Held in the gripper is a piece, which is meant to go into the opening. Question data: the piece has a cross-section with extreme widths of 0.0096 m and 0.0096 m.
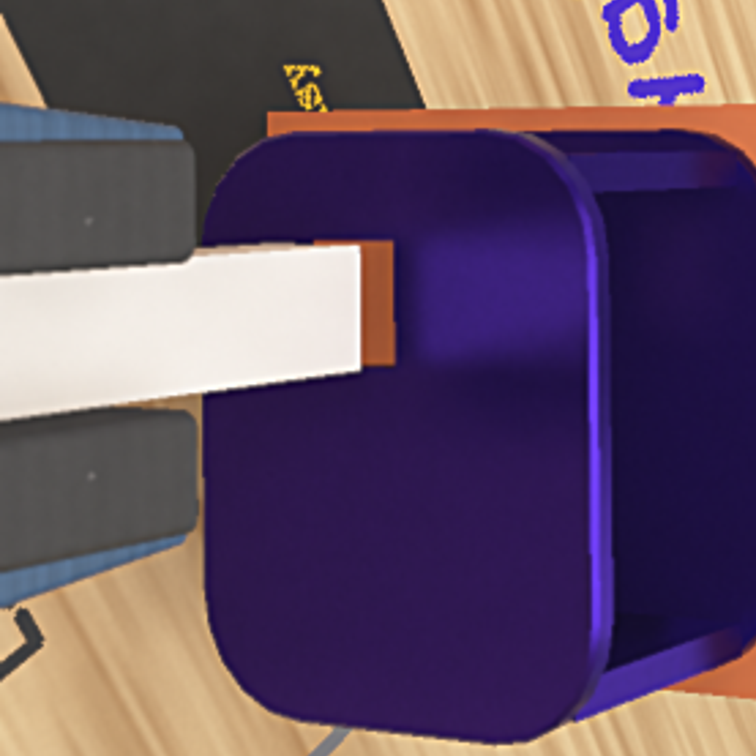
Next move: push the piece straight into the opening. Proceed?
Yes. It's lined up and straight, so guide it straight in.
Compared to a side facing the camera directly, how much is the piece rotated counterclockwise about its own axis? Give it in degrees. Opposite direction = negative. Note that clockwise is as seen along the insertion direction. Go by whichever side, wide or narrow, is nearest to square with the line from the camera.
-5
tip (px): (318, 305)
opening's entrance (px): (344, 303)
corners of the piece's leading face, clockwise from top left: (276, 250), (359, 252), (360, 361), (277, 358)
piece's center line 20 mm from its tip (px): (86, 329)
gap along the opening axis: 2.6 mm
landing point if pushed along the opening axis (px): (344, 303)
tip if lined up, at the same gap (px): (318, 306)
